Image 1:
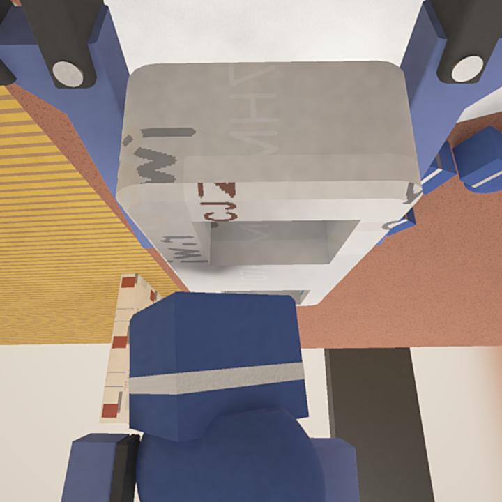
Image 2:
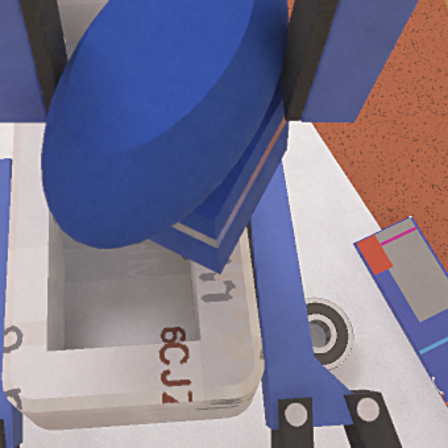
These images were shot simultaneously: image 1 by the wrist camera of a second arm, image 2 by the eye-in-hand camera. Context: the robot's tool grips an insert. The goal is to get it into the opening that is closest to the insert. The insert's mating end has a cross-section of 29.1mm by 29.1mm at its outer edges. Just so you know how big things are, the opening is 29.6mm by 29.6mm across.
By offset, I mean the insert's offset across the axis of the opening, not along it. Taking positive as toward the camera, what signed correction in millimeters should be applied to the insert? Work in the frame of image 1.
+14.5 mm
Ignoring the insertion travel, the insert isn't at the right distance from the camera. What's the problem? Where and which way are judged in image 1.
It's too far from the camera.
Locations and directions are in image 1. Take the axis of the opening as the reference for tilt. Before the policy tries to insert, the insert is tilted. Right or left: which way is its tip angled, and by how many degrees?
Left, 4.4 degrees
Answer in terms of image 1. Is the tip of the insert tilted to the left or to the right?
The tip is tilted to the left.
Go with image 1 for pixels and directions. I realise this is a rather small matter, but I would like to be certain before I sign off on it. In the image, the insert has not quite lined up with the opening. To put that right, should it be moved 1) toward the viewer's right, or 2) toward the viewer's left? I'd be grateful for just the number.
1
